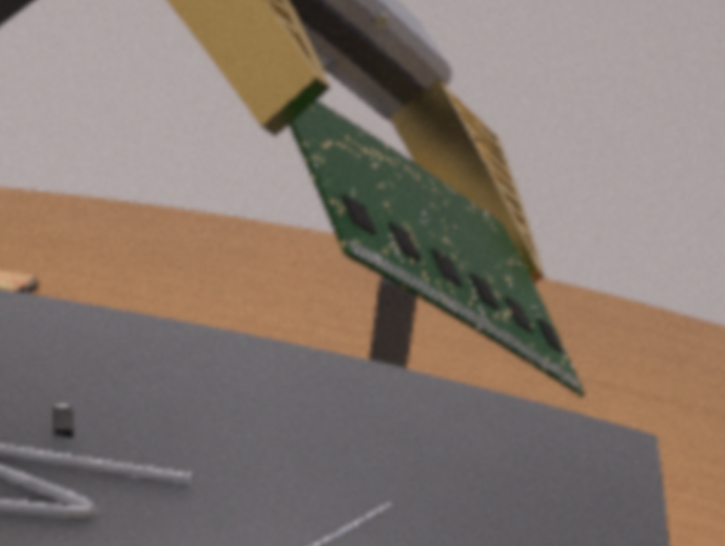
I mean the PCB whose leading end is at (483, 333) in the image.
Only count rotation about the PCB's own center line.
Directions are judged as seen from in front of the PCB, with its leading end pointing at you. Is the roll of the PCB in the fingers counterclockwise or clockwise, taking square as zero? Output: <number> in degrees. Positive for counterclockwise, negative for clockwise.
+6
